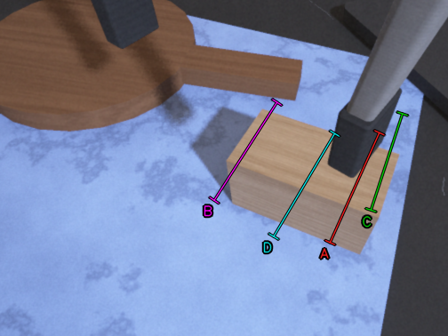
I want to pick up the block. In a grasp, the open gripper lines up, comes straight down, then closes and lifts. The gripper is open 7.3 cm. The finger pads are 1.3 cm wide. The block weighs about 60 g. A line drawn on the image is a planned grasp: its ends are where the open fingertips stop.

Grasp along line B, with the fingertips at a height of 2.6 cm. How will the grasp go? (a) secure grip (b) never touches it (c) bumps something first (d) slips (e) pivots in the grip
a
